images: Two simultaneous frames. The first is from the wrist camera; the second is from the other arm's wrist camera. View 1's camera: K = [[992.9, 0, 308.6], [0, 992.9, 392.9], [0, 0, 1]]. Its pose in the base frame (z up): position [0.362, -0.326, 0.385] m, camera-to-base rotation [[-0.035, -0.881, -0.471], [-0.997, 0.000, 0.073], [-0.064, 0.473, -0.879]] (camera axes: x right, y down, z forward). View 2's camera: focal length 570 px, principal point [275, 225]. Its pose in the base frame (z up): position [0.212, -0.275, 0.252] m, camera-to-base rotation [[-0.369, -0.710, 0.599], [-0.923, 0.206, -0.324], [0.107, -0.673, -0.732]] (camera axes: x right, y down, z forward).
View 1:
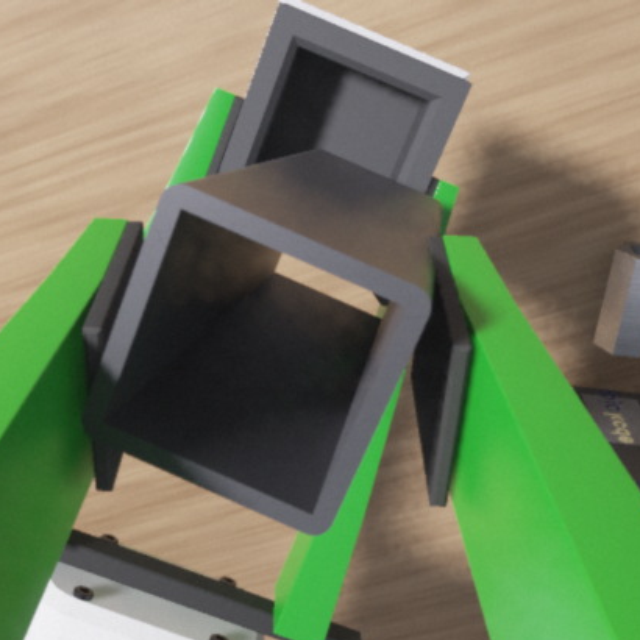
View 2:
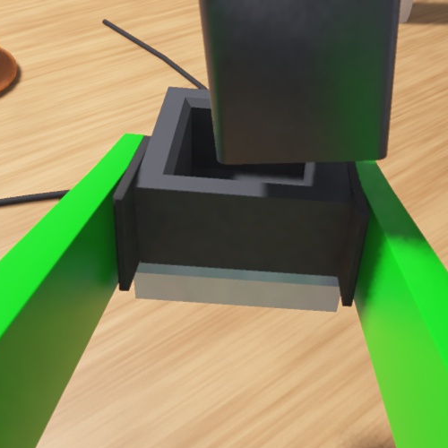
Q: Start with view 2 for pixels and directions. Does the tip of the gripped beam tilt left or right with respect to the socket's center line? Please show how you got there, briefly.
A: Tip at [300, 122]
20 mm back along its center line: [298, 18]
If it were straight, that would be at [313, 20]
The difference has a component of 15.1 px left
At about 5.8 px/mm, that's 15.1 / 5.8 = 2.6 mm
Its back end leans asin(2.6 / 20) = 7° that way, so its tip points right
Answer: right

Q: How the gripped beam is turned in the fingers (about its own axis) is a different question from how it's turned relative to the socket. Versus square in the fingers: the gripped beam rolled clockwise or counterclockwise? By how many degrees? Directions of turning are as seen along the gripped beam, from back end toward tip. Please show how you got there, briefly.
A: Across its tip, its midline runs from [223, 124] to [378, 120]
Square in the fingers, that would run from [225, 137] to [370, 109]
So it's rolled about 20° clockwise
Answer: clockwise, 20°

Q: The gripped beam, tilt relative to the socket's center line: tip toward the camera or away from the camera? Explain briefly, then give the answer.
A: If it were straight, the gripped beam would be seen about 61° from end-on
It's seen about 63° from end-on
Its back end leans 63 - 61 = 2° away from the camera, so its tip points toward the camera
Answer: toward

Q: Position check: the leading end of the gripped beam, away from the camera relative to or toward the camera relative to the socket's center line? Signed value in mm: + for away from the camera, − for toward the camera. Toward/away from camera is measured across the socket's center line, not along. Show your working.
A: Tip at [300, 122], socket at [249, 137]
Gap along the axis ≈ 14.1 mm
Pushed straight in, it lands at [292, 181]
Its miss has a component of 39.4 px toward the camera
Scale that way ≈ 2.5 px/mm
Offset = 39.4 / 2.5 = 15.8 mm
Answer: -15.8

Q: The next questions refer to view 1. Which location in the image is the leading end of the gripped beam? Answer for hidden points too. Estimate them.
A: [351, 241]

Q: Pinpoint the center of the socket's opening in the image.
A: [337, 142]

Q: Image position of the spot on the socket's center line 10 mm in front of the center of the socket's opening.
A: [336, 148]

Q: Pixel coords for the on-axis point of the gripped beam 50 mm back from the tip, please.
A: [321, 278]

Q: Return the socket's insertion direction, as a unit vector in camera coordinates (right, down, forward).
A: [0.04, -0.36, 0.93]

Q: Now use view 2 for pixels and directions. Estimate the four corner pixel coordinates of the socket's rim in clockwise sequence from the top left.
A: [191, 100], [313, 111], [318, 182], [172, 170]

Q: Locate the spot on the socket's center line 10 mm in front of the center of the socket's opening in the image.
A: [251, 98]

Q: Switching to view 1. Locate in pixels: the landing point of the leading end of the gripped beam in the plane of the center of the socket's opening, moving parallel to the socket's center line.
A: [351, 227]
